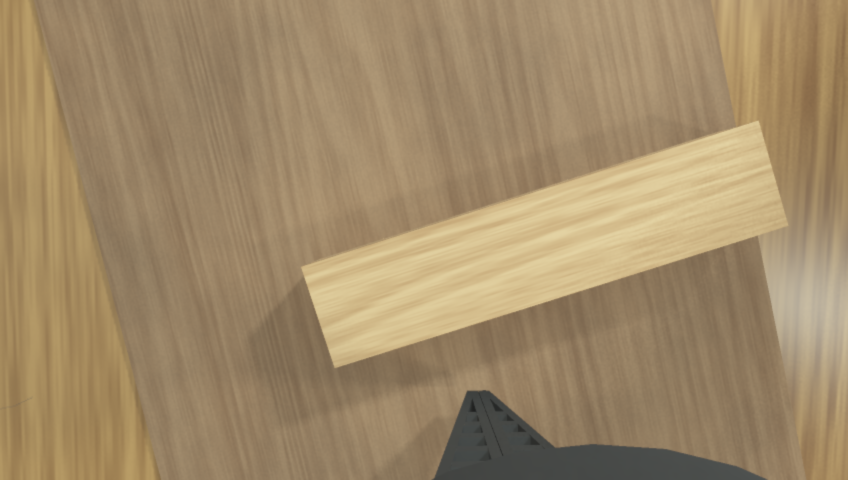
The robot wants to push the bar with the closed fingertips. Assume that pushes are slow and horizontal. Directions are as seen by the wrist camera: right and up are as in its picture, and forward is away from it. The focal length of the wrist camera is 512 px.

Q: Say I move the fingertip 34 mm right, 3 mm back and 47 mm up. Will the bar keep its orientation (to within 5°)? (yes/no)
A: no
